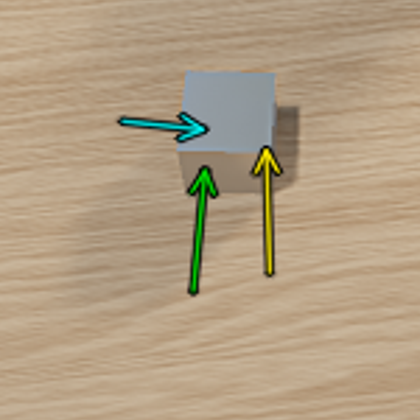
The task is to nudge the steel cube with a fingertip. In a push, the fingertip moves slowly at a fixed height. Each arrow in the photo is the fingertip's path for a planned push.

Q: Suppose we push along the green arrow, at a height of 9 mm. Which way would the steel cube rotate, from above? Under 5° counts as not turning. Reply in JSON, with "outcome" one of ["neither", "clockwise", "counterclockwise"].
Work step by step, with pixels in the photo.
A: The push goes from (193, 291) to (205, 171).
In the photo, it goes mostly up.
The center of mass is at (229, 133). Projected to the push's height, it's at (230, 140).
The push's line passes left of the center of mass.
Pushing up, left of the center of mass, turns it clockwise.
Answer: {"outcome": "clockwise"}
